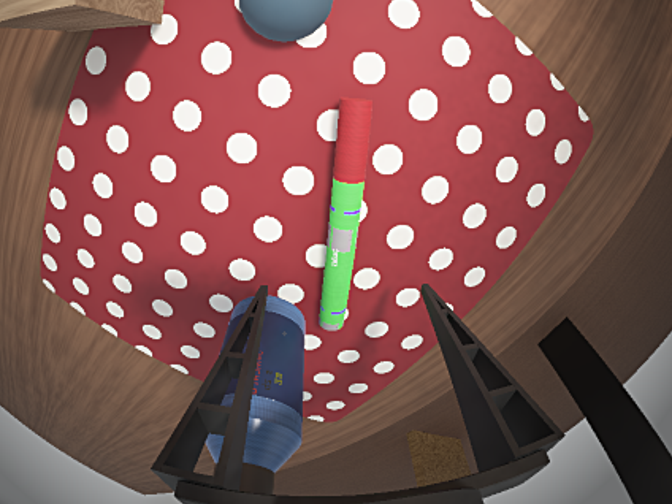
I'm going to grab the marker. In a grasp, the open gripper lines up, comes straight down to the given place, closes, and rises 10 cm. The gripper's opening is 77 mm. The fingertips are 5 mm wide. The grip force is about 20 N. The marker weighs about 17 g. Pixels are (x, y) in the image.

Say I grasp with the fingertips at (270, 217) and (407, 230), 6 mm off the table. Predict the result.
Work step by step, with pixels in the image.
Way in: clear.
The fingers overlap it by 10 mm from their tips.
Width at the pads: 15 mm
Once gripped, the pads press on it head-on.
Weight: about 17 g
Center of mass: (343, 229), 2 mm horizontally from the middle of where it's gripped
The pads can hold that.
Answer: It's held firmly, and lifts cleanly.
